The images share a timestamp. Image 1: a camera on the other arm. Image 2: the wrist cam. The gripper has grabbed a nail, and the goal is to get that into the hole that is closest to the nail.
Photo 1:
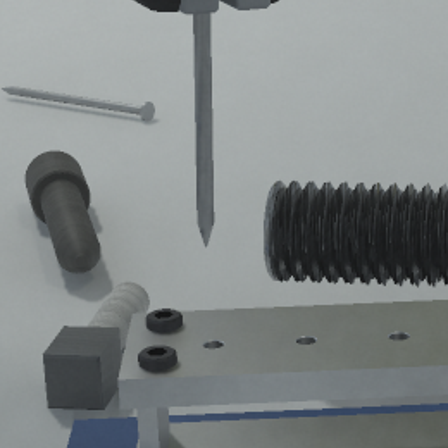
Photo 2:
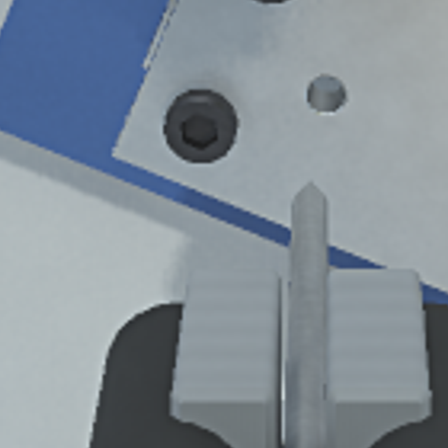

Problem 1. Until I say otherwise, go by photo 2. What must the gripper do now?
Tilt the nail's rear end 3° to the left, pivoting on its tip. Then guide it straight in.
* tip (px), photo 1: x=206, y=246
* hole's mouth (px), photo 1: x=213, y=344
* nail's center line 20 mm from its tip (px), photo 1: x=203, y=117
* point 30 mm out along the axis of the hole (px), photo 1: x=202, y=157
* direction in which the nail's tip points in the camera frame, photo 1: [0.00, 0.96, 0.28]
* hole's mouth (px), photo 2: x=325, y=95
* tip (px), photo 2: x=310, y=182
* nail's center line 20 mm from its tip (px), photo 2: x=307, y=309
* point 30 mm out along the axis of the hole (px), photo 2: x=304, y=263
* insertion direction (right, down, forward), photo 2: [0.04, -0.25, 0.97]
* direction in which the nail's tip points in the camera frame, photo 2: [0.00, -0.25, 0.97]
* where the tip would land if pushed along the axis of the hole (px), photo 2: x=321, y=99
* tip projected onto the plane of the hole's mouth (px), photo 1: x=212, y=345
